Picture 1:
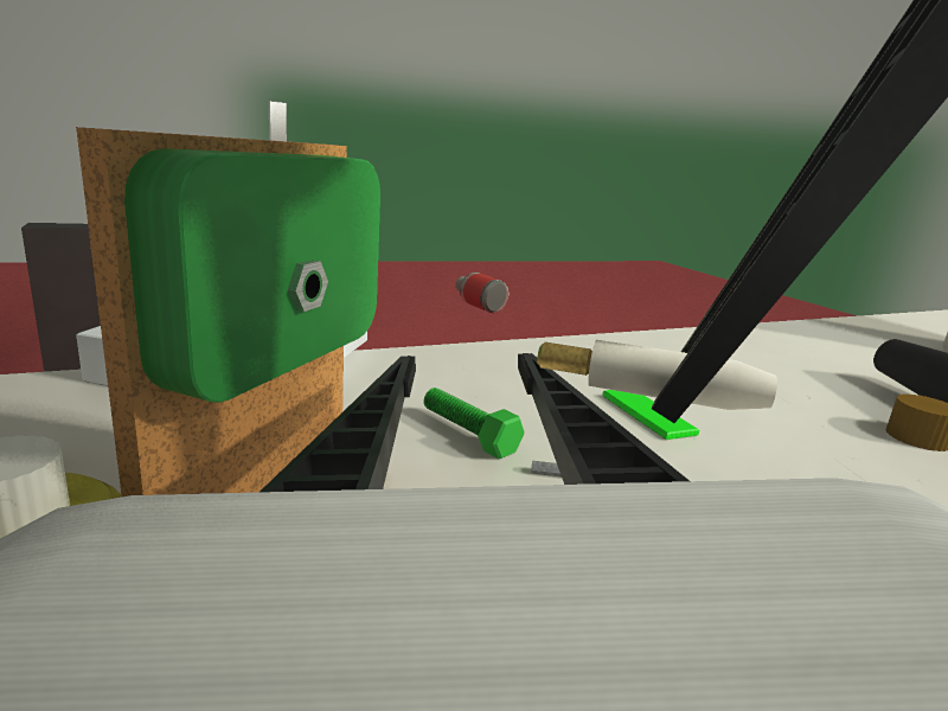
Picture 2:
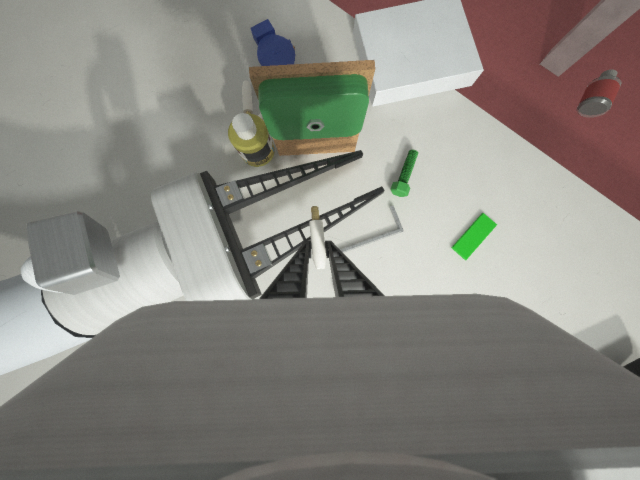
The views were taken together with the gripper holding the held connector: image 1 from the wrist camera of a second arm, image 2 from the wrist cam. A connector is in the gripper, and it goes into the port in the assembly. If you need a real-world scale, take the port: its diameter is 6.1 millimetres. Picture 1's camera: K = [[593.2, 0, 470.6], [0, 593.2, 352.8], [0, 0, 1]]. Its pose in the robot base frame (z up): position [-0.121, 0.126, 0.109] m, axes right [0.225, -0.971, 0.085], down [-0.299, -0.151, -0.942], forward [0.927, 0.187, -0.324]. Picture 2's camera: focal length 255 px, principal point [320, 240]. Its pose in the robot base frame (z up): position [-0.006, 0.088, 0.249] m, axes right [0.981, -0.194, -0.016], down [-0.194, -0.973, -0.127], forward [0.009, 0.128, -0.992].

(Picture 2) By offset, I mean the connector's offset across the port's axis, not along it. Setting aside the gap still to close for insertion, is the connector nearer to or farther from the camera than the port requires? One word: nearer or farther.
farther

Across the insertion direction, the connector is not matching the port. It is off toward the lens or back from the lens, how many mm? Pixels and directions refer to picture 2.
Back from the lens, 4 mm.

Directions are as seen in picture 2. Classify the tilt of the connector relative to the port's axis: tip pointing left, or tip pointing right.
left

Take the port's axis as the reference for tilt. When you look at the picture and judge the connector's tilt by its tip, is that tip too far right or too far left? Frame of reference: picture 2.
The tip is too far left.

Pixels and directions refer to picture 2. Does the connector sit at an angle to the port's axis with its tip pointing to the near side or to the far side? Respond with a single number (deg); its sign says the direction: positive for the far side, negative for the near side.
1
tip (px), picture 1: [539, 354]
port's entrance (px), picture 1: [312, 286]
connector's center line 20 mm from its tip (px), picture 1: [638, 370]
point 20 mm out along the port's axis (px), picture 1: [385, 299]
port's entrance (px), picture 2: [315, 126]
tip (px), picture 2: [314, 206]
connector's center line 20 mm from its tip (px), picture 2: [317, 233]
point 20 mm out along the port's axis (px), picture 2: [316, 152]
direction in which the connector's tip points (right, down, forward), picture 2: [-0.10, -0.98, 0.15]
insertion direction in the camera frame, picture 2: [-0.05, -0.99, 0.13]
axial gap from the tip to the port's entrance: 59 mm
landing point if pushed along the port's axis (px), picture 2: [310, 130]
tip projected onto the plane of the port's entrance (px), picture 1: [303, 306]
